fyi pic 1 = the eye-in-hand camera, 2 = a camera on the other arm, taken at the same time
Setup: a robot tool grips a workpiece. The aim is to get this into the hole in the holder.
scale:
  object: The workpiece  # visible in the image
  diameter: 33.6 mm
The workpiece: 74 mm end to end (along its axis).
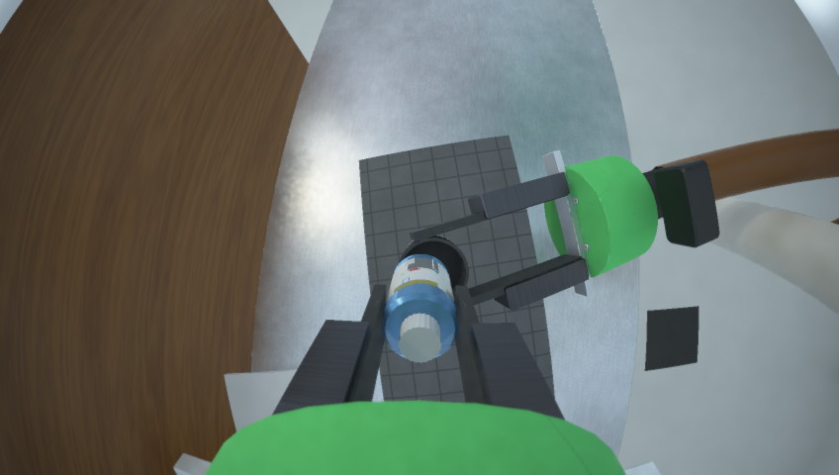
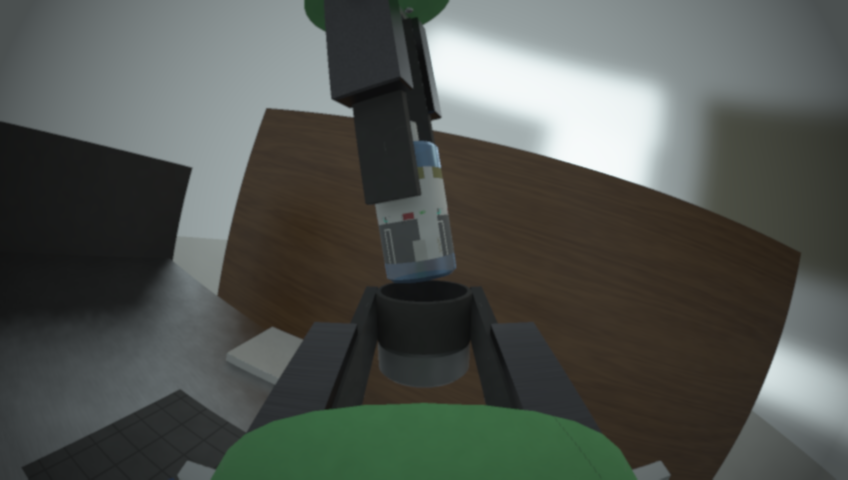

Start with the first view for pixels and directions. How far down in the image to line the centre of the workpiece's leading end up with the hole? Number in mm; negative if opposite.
-3

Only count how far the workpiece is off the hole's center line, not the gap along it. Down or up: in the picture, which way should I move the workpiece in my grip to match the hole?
up

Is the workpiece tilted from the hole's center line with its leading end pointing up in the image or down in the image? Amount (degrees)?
up, 9°

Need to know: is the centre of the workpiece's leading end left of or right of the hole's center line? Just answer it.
left

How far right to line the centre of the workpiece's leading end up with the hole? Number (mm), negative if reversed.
7
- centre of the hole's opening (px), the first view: (433, 273)
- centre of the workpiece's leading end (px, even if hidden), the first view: (421, 280)
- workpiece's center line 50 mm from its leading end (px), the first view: (420, 318)
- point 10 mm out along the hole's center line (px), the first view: (433, 276)
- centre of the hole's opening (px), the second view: (424, 289)
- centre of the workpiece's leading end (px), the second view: (422, 276)
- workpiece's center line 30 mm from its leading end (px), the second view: (412, 214)
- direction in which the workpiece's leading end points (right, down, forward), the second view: [0.16, 0.99, 0.05]
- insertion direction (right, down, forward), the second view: [0.00, 0.99, 0.10]
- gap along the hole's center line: 5 mm
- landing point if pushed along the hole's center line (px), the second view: (422, 285)
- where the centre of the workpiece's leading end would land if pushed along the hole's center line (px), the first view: (421, 278)

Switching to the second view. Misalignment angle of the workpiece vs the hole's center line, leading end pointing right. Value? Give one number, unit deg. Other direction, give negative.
9

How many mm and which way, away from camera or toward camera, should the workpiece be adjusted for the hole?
8 mm toward the camera.

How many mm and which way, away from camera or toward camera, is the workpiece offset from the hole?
8 mm away from the camera.

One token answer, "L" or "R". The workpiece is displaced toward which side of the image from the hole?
L

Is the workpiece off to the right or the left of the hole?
It's off to the left.

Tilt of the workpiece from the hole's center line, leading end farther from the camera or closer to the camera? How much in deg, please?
closer, 3°
